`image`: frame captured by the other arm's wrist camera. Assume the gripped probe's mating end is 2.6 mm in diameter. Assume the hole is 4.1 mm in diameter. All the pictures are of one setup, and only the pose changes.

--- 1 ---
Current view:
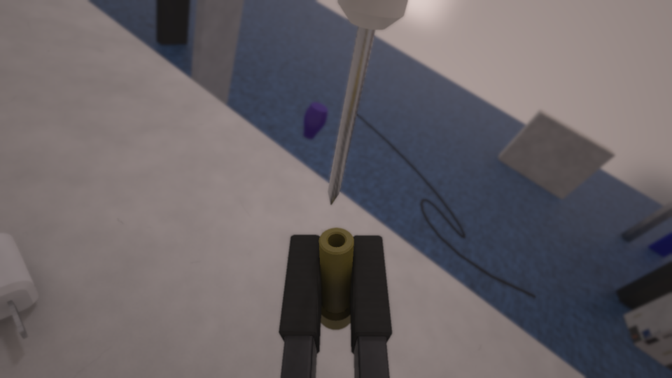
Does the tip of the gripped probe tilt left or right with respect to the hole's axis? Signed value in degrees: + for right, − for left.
-8

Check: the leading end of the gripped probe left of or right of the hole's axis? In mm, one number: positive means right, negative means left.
-1.2

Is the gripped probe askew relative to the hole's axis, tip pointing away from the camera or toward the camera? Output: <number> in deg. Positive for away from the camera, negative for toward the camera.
3

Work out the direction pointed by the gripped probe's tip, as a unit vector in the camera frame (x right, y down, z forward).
[-0.16, 0.74, 0.66]

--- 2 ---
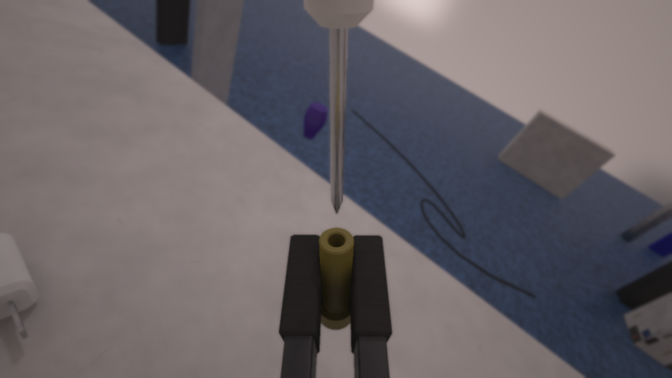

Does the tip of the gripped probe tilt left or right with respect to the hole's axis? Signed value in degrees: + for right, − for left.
0

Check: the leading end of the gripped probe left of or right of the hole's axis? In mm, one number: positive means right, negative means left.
0.0

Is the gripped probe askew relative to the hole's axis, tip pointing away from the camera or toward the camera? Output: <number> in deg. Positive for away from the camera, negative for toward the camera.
0

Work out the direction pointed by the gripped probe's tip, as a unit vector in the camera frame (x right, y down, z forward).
[-0.01, 0.78, 0.63]

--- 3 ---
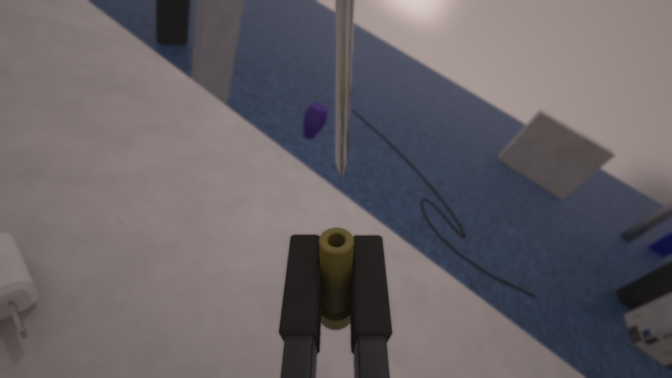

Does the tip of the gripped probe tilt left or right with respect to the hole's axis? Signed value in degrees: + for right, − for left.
0

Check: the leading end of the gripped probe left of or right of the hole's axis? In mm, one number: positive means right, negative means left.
0.9

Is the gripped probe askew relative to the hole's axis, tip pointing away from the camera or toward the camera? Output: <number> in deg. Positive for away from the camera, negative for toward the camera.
3

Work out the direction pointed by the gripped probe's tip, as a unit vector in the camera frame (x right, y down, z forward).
[-0.01, 0.75, 0.66]

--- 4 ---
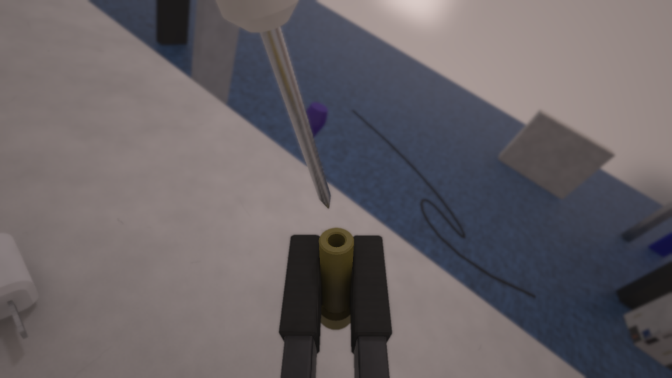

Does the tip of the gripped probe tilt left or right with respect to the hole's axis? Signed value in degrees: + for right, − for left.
11

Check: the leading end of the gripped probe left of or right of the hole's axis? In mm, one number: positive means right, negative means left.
-1.7

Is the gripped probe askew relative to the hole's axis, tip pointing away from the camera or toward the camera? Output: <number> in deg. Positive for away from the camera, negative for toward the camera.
9

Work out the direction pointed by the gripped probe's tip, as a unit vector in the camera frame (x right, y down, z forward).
[0.17, 0.66, 0.73]

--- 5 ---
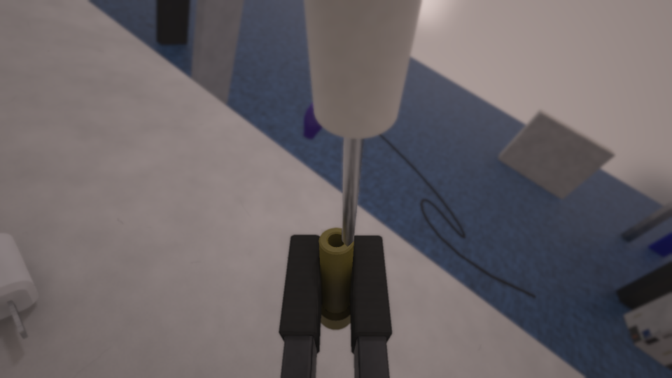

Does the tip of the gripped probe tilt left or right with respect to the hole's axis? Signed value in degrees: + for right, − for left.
0

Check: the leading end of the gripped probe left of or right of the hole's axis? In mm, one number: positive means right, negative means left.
2.5

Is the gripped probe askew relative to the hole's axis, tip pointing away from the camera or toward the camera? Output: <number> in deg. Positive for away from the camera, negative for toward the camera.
17

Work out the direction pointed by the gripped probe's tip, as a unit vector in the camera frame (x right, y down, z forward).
[0.00, 0.57, 0.82]

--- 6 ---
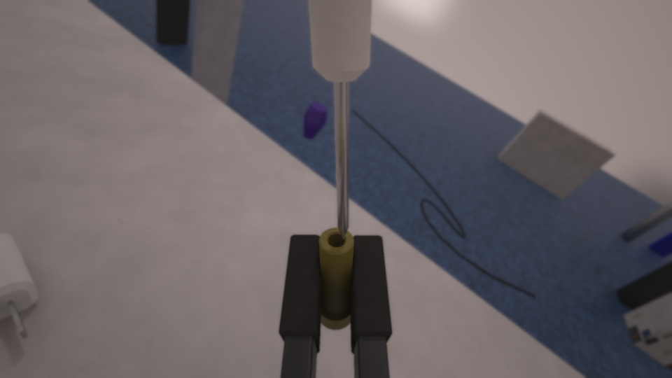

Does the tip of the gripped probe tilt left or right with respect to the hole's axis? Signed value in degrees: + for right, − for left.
2

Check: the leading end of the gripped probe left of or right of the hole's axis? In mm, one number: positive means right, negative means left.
1.6

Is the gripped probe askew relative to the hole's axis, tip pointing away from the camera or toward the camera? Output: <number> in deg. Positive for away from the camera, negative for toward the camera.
-5

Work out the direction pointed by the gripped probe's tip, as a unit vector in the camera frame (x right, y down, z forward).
[0.02, 0.83, 0.55]

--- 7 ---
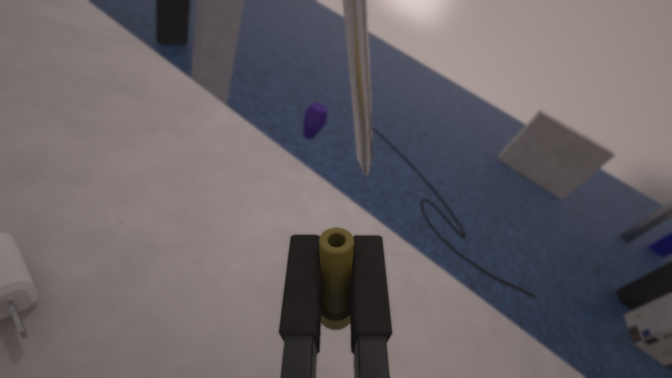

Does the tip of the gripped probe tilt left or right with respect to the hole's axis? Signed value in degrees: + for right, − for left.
7

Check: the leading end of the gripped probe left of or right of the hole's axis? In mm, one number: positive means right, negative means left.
5.3

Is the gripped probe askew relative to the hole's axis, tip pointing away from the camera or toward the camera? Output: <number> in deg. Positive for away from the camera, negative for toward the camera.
5

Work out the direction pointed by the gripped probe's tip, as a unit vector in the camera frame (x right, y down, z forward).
[0.12, 0.72, 0.68]

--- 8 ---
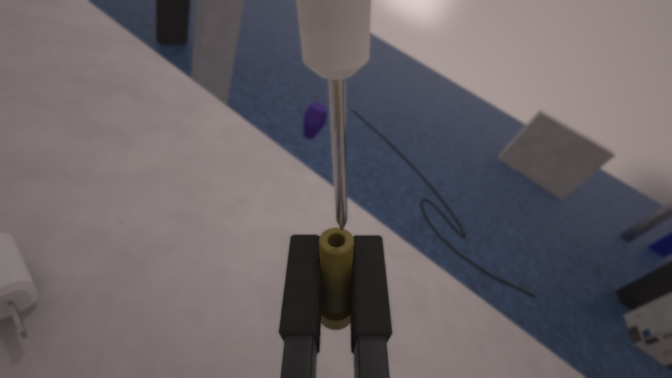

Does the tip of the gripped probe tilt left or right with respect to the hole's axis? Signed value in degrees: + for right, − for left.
2

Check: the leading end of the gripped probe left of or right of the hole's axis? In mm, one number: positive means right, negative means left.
1.3

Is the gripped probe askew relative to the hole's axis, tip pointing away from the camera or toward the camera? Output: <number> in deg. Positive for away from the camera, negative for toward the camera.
4

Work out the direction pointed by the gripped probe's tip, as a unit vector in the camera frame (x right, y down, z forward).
[0.03, 0.73, 0.68]
